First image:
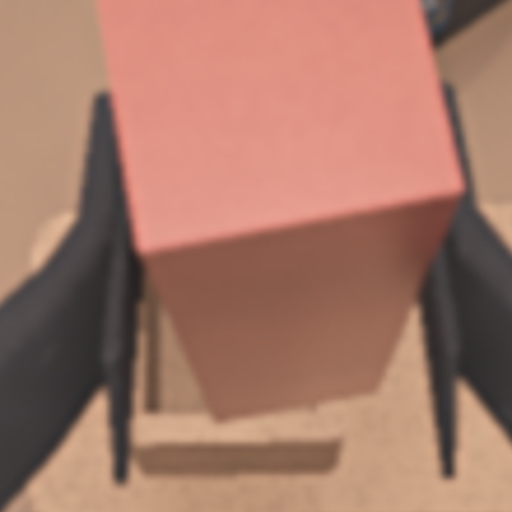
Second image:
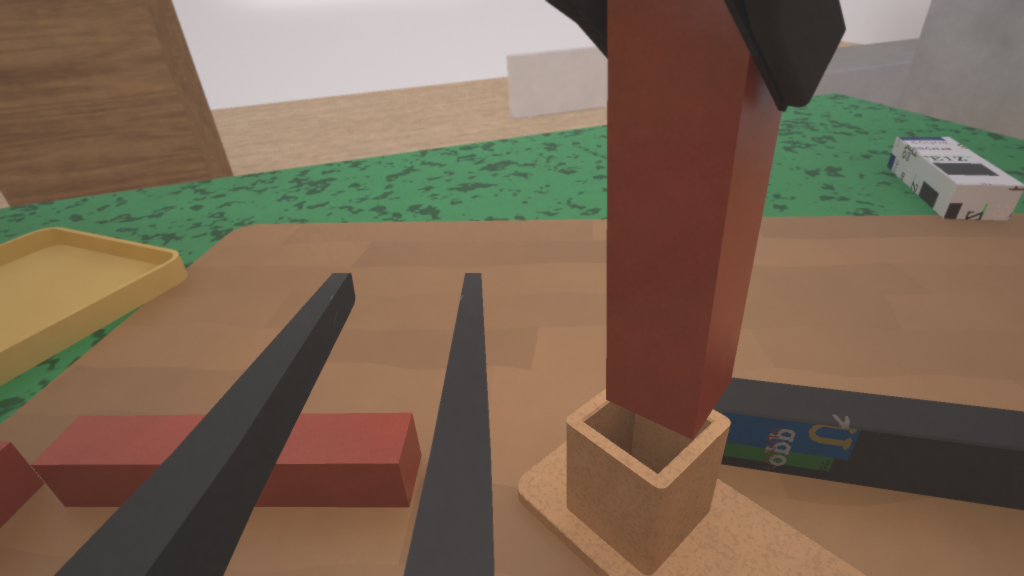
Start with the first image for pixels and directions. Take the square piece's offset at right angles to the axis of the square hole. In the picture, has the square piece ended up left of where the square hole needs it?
No
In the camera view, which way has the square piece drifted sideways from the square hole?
To the right
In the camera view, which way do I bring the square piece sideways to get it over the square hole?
To the left
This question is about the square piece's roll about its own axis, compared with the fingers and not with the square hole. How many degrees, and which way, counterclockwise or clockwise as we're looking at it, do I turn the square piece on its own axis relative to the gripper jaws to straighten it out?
9.4 degrees clockwise
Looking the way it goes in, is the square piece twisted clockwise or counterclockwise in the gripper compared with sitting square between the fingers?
It's twisted counterclockwise in the gripper.
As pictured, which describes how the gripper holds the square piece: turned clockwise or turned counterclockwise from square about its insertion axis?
It's held turned counterclockwise from square.
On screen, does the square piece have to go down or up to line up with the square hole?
Up
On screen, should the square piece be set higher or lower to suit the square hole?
higher
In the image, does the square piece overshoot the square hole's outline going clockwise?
No.
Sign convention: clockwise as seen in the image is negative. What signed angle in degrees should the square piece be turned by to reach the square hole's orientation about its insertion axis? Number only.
-9.4
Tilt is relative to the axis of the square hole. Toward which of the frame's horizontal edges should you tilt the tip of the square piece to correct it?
Toward the bottom edge
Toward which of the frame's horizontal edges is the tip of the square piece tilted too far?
Toward the top edge
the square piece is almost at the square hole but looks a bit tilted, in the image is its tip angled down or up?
its tip is angled up.
